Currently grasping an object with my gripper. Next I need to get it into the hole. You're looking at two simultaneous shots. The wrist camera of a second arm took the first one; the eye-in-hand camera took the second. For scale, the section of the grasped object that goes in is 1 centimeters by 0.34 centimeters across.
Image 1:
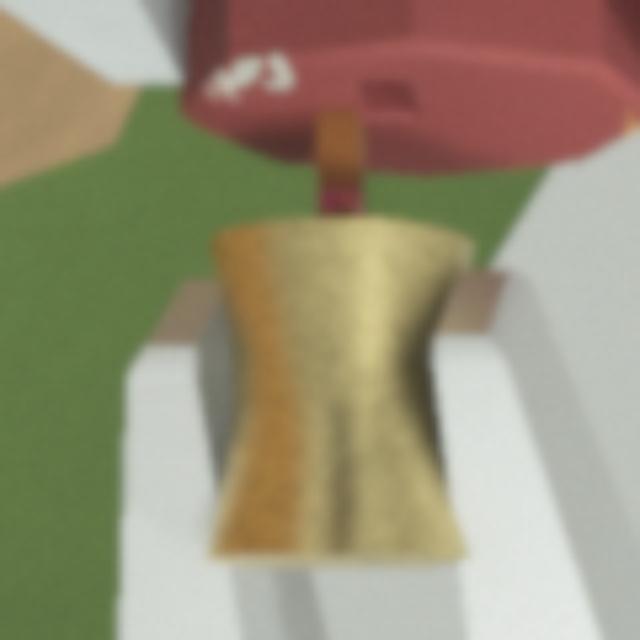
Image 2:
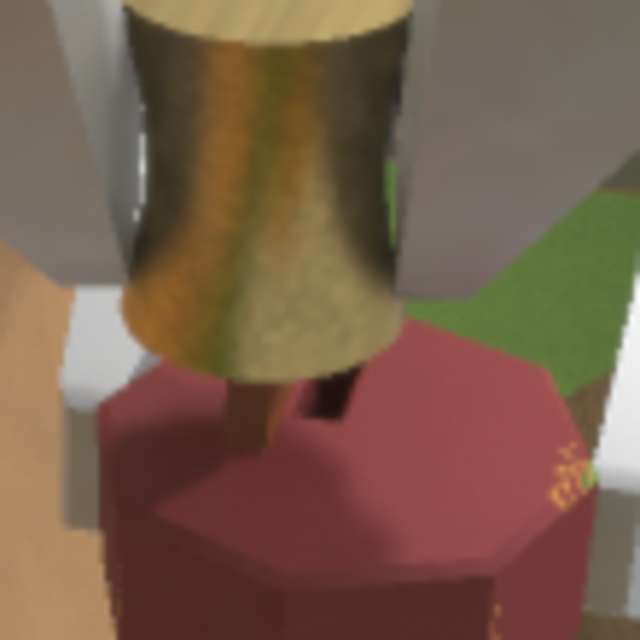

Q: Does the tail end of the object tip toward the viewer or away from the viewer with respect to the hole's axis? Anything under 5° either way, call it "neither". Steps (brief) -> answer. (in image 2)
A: Leading end at (260, 418)
30 mm back along its center line: (267, 70)
If it were straight, that would be at (267, 70)
The difference has a component of 0.0 px away from the viewer
At about 5.91 px/mm, that's 0.0 / 5.91 = 0.0 mm
Its tail end leans asin(0.0 / 30) = 0° that way
Answer: neither
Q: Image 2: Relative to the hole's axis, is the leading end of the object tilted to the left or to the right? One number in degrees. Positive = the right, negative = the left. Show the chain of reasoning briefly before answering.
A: Leading end at (260, 418)
30 mm back along its center line: (267, 70)
If it were straight, that would be at (267, 70)
The difference has a component of 0.7 px to the right
At about 13.76 px/mm, that's 0.7 / 13.76 = 0.1 mm
Its tail end leans asin(0.1 / 30) = 0° that way
Answer: 0
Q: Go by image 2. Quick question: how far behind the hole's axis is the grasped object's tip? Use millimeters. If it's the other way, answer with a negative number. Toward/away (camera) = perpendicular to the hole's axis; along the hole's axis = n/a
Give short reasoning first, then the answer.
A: Image 2: leading end at (260, 418), hole at (328, 382)
Image 1: leading end at (342, 125), hole at (386, 101)
Let g be the gap along the axis, d the offset away from image 2's camera, and s the offset to the right in image 2
s ≈ -5.5 mm
In image 2 it looks -3.1 mm out along the axis: 0.85 g + 0.53 d + 0.01 s = -3.1
In image 1 it looks 2.1 mm out along the axis: 0.96 g - 0.26 d - 0.07 s = 2.1
Solving: g = 0.2 mm, d = -6.0 mm
Answer: -6.0
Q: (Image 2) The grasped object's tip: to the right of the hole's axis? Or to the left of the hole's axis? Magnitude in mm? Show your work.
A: Leading end at (260, 418), hole at (328, 382)
Gap along the axis ≈ 0.2 mm
Pushed straight in, it lands at (260, 420)
Its miss has a component of 67.1 px to the left
Scale that way ≈ 12.21 px/mm
Offset = 67.1 / 12.21 = 5.5 mm
Answer: 5.5 mm left
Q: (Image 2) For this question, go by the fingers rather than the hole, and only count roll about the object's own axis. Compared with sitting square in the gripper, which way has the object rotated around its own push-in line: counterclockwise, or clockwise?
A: It has rotated clockwise, by 11 degrees.
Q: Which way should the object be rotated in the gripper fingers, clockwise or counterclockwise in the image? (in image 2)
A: Counterclockwise
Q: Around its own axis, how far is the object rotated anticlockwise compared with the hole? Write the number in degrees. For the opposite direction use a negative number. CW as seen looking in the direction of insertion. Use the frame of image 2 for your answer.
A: 0
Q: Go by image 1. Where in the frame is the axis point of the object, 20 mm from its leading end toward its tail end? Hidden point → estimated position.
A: (340, 357)
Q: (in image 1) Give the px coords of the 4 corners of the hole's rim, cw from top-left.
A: (358, 82), (407, 82), (413, 118), (366, 118)
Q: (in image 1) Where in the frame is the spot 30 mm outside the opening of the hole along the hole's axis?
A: (384, 465)
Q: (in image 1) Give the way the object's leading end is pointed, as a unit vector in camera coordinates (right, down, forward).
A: [0.00, -0.99, 0.15]
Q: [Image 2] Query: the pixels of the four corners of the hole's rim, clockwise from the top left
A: (319, 346), (364, 353), (338, 419), (291, 412)
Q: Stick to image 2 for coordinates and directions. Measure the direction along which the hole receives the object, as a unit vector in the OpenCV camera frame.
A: [-0.01, 0.78, 0.62]
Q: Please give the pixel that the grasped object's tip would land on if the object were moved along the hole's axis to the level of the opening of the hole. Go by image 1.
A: (342, 123)
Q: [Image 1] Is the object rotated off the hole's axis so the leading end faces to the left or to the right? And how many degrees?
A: 0°
